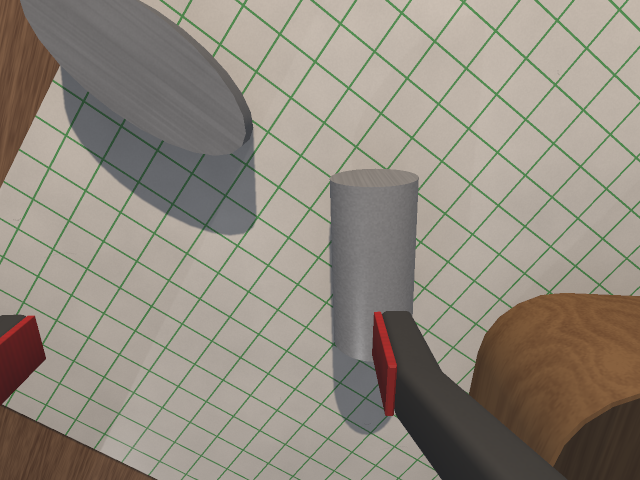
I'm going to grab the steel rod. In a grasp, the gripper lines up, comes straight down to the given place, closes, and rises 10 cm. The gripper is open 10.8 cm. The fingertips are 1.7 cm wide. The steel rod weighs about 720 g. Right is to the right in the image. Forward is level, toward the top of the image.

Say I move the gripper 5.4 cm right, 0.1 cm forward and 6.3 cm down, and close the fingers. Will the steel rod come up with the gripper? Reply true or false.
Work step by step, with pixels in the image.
Open fingertips: [238, 259] and [469, 257]
Their height above the table: 1.7 cm
Way in: clear.
The fingers overlap it by 2.1 cm from their tips.
Width at the pads: 3.7 cm
Once gripped, the pads press on it head-on.
Weight: about 720 g
Center of mass: [373, 263], 0.2 cm horizontally from the middle of where it's gripped
The pads can hold that.
Answer: true

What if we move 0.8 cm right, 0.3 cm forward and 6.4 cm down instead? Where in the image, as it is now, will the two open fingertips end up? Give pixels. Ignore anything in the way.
[139, 253] and [371, 251]

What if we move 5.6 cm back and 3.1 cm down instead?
[112, 408] and [358, 405]

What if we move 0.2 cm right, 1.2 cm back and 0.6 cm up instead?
[43, 379] and [379, 375]

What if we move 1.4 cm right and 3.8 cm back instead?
[105, 428] and [407, 424]

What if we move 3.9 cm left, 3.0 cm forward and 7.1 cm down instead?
[33, 195] and [270, 194]

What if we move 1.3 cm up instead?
[15, 361] and [378, 357]

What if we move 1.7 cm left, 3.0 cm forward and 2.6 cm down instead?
[18, 223] and [319, 221]
